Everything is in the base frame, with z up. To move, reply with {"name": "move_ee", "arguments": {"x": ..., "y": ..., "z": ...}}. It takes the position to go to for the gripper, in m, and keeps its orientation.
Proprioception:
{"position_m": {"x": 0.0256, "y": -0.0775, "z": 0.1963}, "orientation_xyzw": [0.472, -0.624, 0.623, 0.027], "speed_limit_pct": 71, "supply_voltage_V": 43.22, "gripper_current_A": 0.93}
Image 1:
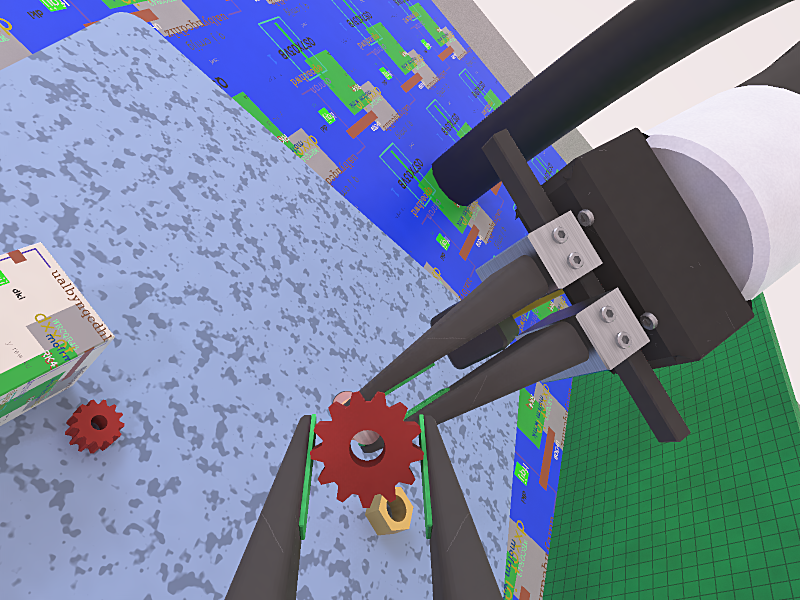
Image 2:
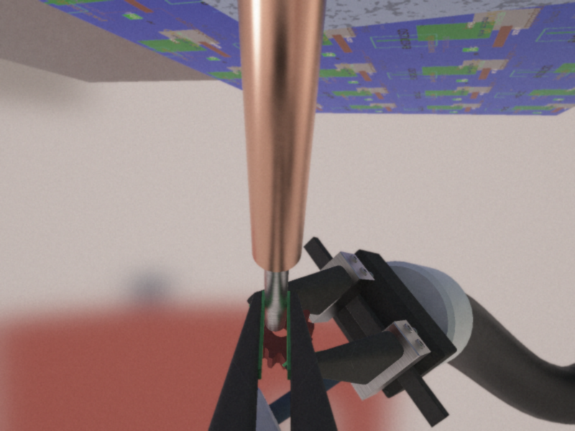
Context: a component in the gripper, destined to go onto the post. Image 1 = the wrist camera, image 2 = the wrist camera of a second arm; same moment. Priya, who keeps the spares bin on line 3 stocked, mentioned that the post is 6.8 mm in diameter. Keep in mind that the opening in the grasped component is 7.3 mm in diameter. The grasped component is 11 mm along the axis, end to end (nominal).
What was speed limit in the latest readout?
71%
